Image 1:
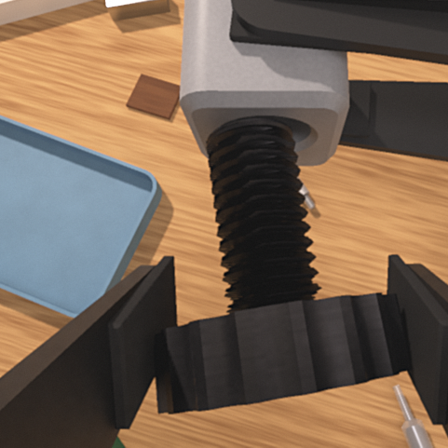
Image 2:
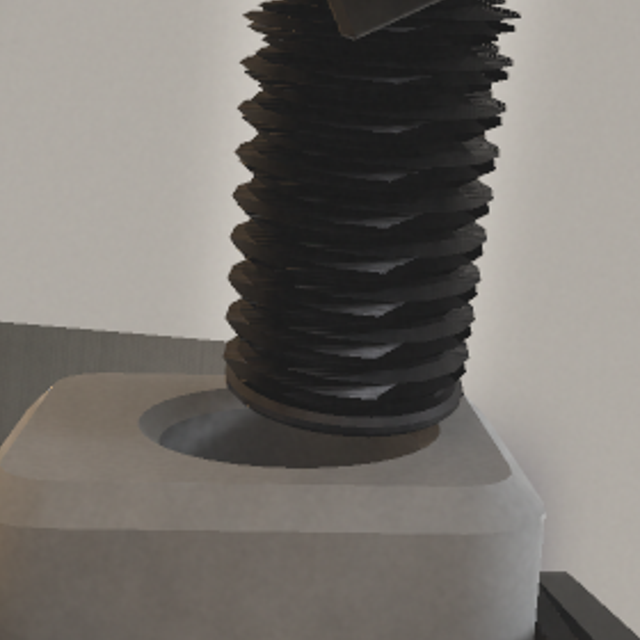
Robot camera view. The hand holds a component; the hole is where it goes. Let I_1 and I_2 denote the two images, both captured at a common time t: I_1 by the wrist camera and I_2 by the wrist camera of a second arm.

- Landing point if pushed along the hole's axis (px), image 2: (341, 410)
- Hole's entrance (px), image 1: (266, 137)
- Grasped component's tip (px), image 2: (342, 389)
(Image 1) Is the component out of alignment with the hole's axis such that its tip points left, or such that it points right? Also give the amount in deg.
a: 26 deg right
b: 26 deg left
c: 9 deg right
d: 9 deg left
d
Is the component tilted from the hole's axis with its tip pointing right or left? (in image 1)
Left
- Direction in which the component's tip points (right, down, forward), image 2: [-0.08, 0.90, 0.43]
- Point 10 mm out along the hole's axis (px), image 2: (292, 295)
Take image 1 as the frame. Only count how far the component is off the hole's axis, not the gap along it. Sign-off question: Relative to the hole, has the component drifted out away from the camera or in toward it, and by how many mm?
In toward the camera, 4.1 mm
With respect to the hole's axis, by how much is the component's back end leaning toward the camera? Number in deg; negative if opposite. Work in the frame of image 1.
4
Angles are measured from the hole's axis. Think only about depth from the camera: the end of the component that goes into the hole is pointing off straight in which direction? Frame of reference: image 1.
Away from the camera
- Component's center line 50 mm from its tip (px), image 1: (285, 371)
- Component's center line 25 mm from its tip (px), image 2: (375, 72)
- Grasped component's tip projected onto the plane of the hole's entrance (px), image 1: (249, 129)
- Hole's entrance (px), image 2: (289, 421)
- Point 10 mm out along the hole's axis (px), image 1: (266, 178)
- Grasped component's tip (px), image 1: (249, 137)
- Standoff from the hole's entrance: 1.8 mm
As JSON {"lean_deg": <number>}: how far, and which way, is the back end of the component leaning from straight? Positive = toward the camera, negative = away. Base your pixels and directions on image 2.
{"lean_deg": 9}
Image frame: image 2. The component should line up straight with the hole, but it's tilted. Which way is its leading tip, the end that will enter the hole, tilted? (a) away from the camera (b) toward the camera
a
